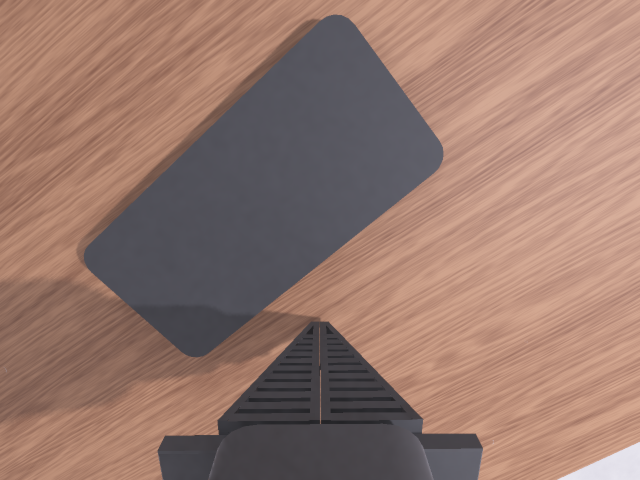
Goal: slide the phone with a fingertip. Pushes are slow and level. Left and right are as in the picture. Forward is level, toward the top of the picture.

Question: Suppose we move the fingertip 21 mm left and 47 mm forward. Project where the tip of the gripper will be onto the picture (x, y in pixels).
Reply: (271, 232)

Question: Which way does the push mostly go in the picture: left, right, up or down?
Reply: up

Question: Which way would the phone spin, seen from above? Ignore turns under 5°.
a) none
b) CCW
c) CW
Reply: a
